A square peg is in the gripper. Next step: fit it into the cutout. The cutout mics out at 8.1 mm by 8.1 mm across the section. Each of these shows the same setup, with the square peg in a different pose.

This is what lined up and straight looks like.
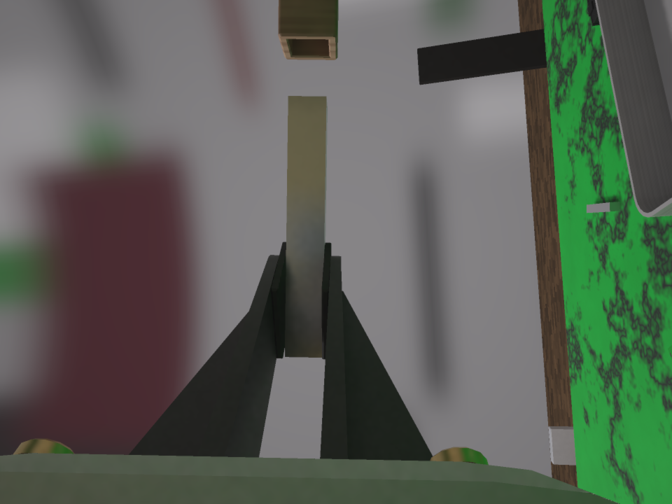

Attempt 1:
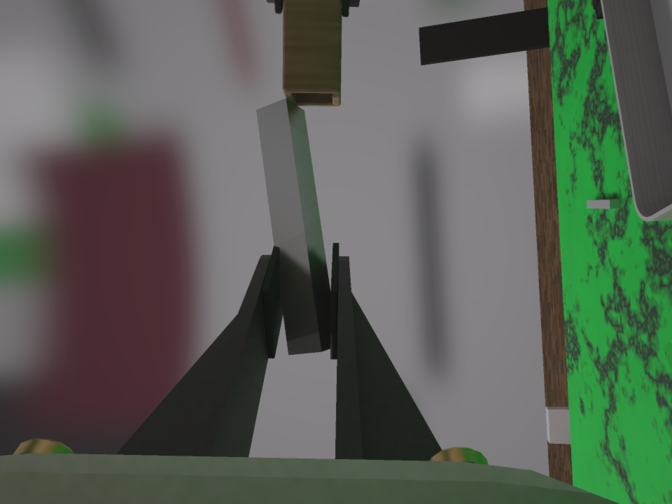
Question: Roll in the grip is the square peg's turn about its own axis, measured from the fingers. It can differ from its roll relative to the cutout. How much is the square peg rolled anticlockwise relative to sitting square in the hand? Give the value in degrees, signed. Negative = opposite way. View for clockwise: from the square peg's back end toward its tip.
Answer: +26
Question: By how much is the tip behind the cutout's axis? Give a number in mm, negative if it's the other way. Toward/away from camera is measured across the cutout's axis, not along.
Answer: +4.5
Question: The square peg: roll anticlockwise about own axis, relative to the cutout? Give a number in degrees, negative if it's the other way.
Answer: +25
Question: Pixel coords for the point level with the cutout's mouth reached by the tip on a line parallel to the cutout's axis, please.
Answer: (280, 103)

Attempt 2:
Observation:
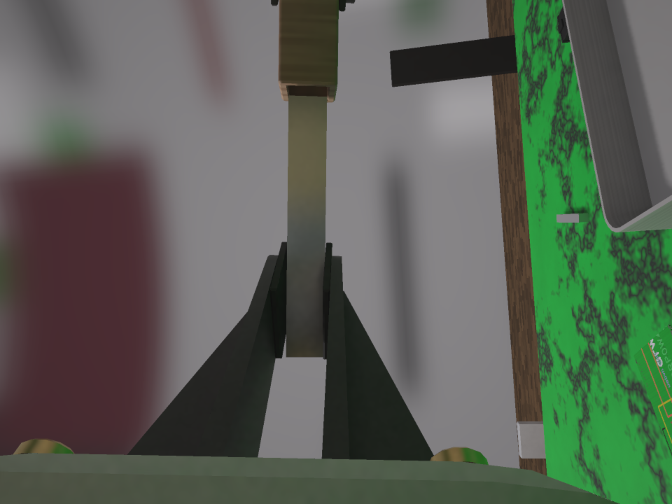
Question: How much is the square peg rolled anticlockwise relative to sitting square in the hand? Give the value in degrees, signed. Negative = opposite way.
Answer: -4
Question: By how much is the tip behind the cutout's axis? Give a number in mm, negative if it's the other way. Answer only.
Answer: 0.0
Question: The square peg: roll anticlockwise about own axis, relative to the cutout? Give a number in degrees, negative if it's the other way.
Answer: 0
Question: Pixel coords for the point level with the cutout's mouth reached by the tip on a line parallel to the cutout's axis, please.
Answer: (308, 93)

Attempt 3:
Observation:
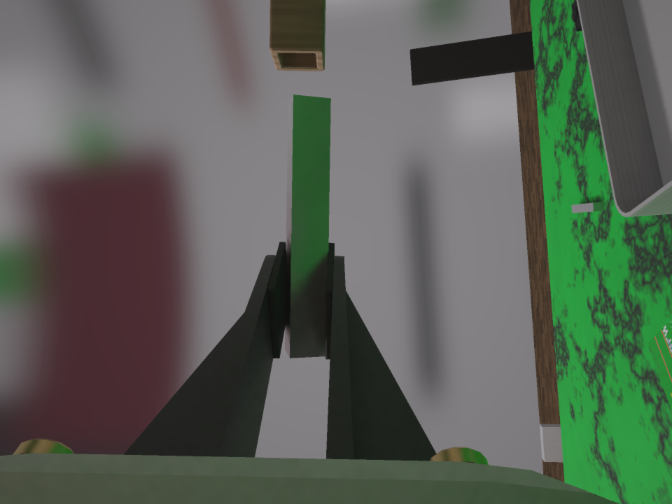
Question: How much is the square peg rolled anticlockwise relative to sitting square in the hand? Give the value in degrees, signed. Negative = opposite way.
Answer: -15
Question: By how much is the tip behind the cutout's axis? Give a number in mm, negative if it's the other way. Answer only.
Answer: -8.2
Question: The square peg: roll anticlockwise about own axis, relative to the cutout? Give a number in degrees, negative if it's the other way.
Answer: -14
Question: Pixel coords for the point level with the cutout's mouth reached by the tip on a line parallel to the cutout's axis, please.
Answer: (309, 45)

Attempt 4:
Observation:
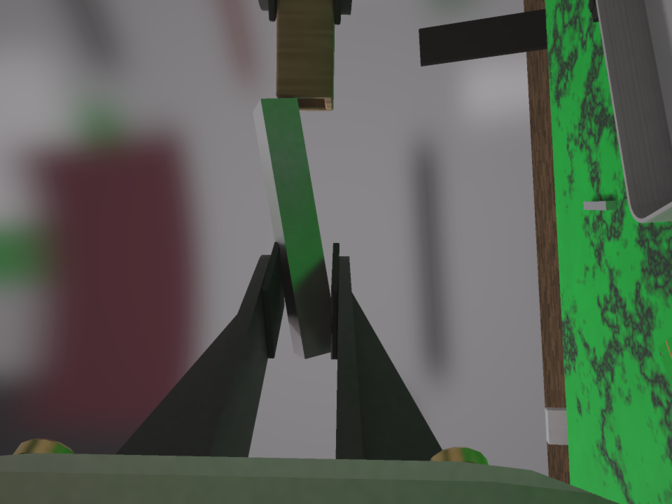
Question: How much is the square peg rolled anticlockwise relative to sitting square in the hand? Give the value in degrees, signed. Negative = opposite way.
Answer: -23
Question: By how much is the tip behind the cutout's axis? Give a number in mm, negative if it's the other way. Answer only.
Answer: -2.7
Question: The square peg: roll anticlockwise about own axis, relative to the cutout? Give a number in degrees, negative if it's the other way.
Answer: -23
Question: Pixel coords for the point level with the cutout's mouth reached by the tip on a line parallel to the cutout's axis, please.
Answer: (274, 99)

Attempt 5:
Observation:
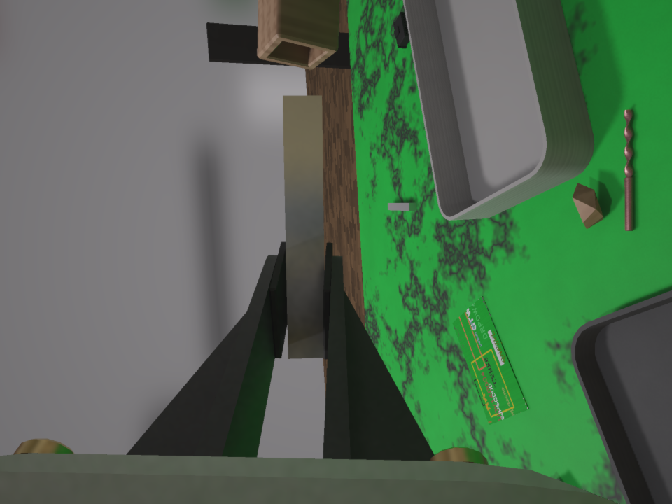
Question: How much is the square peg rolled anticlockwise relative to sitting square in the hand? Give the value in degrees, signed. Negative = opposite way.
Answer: -4
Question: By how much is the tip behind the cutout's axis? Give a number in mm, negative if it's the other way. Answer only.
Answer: +9.2
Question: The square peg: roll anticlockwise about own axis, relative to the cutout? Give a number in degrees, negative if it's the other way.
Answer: +24
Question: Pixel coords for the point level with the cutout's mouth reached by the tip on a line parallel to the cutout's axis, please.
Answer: (303, 73)

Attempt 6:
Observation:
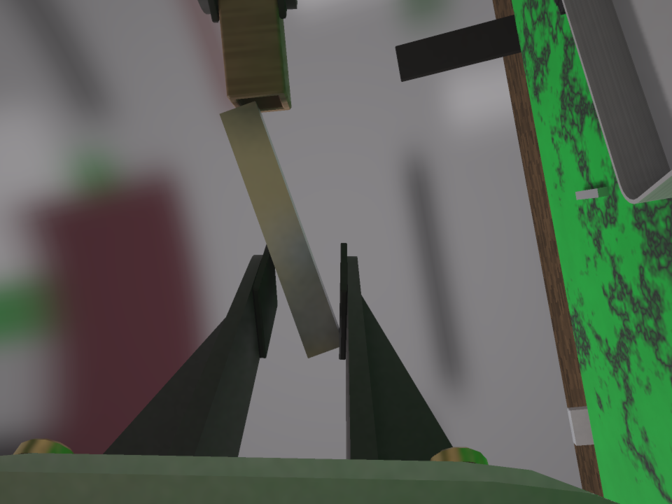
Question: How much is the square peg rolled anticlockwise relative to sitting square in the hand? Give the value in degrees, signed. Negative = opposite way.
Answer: -1
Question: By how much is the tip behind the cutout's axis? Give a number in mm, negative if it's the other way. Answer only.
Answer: +1.7
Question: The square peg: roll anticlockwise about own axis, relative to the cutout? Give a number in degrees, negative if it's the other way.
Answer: -1
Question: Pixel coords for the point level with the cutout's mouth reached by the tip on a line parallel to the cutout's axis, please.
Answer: (240, 107)

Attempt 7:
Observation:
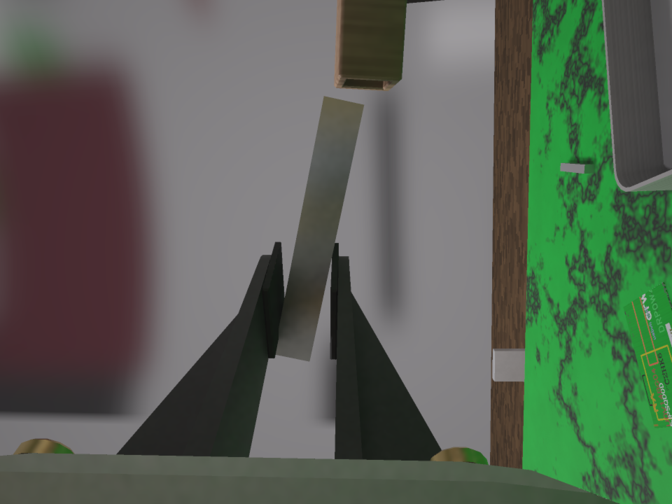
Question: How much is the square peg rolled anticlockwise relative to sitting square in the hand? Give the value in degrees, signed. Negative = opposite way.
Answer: 0
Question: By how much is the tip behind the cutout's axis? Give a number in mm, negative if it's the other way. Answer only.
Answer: 0.0
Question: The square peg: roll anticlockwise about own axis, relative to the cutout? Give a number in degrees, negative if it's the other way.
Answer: +5
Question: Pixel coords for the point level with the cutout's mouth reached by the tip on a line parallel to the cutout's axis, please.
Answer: (344, 83)
